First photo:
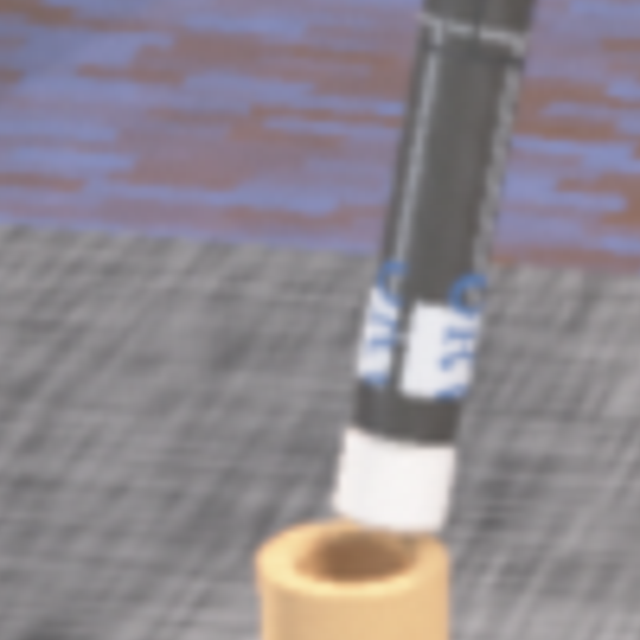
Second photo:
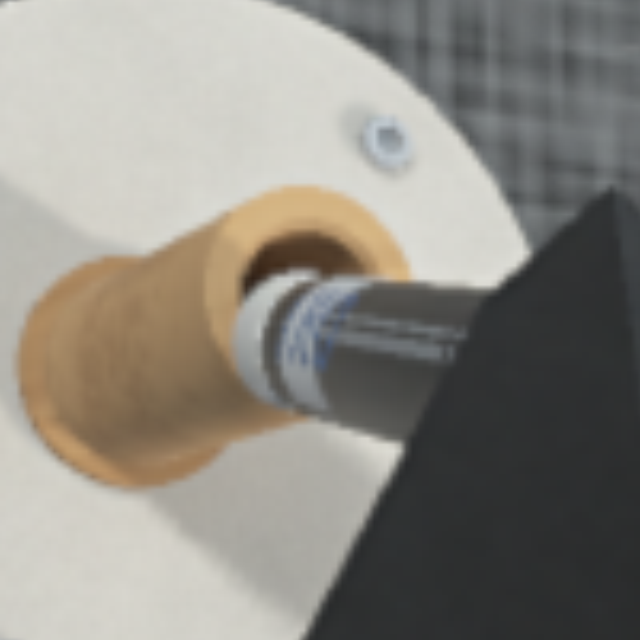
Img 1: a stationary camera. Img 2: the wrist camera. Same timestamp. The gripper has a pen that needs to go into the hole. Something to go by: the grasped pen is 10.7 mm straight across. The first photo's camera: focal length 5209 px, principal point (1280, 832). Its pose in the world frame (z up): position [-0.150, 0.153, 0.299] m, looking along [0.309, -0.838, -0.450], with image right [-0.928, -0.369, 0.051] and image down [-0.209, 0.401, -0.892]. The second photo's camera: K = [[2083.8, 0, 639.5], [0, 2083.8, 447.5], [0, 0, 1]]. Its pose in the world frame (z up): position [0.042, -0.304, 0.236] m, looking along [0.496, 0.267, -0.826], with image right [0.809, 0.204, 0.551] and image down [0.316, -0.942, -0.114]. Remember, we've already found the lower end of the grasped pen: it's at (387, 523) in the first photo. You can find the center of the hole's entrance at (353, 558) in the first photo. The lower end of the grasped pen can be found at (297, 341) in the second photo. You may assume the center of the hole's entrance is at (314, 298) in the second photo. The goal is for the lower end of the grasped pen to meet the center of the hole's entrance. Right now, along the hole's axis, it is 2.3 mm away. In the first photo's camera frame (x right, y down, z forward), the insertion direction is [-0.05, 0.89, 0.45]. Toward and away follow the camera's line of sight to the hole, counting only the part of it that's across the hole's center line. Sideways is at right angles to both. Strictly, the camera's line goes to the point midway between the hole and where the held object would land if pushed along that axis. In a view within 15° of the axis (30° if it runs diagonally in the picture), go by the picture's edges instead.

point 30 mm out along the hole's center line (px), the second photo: (503, 220)
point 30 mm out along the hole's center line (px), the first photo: (344, 272)
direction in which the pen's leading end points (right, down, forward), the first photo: [-0.21, 0.94, 0.25]

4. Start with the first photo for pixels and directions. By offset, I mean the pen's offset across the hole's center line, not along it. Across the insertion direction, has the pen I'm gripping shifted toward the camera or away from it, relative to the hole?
It has shifted away from the camera.

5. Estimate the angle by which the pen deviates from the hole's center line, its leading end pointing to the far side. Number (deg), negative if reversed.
-10

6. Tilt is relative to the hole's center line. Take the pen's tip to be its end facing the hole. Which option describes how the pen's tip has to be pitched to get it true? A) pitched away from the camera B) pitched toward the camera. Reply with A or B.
A
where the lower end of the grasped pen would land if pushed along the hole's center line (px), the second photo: (285, 345)
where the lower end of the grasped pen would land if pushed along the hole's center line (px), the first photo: (388, 544)

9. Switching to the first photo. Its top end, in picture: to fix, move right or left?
left
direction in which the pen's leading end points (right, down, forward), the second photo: [-0.42, -0.10, 0.90]
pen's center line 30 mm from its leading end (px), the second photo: (424, 366)

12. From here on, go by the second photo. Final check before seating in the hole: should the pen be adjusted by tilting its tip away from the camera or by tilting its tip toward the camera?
It should be adjusted by tilting its tip 13° toward the camera.

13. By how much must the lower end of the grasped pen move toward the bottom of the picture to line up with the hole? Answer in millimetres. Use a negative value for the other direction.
-2.6

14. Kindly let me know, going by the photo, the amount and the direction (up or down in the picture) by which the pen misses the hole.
Down, 2.6 mm
